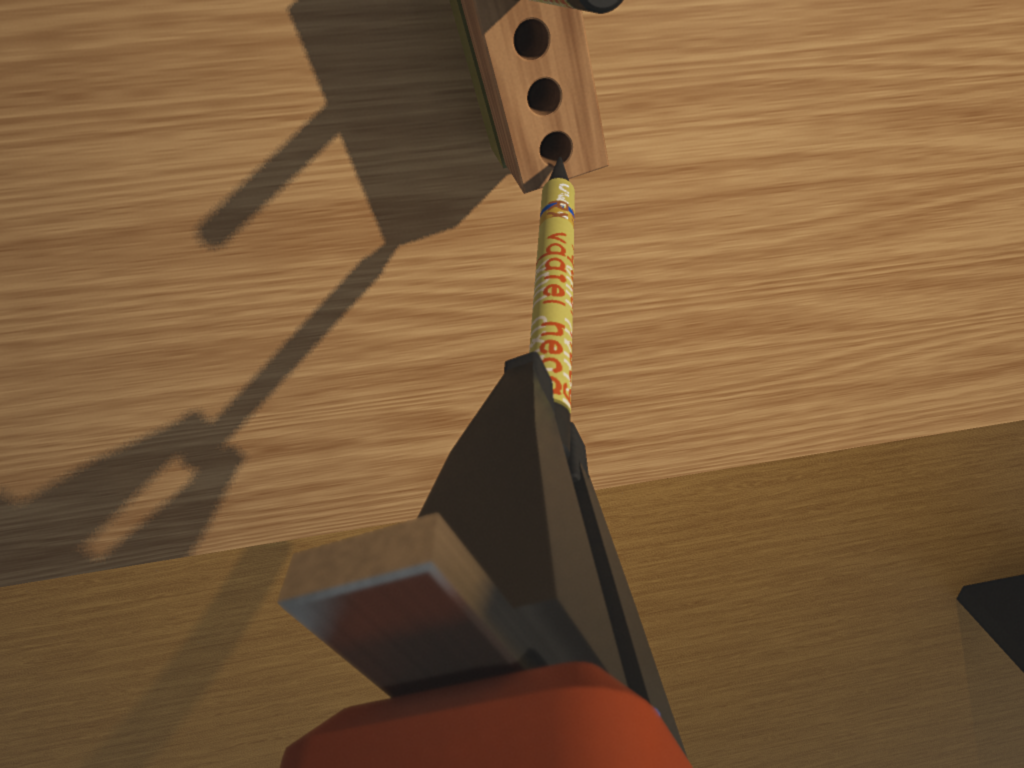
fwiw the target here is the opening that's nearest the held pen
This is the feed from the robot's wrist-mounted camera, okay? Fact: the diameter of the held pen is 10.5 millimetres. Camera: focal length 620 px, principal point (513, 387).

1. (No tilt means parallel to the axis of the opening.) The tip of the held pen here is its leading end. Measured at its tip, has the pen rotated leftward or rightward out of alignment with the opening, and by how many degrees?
Rightward, 14°

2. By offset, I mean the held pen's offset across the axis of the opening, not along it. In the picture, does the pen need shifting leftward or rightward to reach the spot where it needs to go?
It needs shifting leftward.

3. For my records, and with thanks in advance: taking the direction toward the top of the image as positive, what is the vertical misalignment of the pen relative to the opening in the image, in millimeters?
-2.9 mm

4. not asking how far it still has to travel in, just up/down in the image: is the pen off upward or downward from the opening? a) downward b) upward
a

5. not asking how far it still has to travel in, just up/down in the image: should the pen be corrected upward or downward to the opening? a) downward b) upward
b

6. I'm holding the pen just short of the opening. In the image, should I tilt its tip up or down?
Down

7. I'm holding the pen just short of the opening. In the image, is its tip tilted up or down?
Up

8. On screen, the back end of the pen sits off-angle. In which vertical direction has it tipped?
Down
